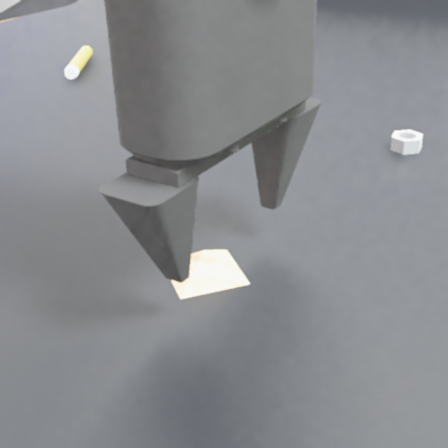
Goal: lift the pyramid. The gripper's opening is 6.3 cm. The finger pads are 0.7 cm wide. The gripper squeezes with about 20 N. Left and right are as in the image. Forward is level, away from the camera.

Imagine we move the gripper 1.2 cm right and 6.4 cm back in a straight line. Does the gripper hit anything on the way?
No.
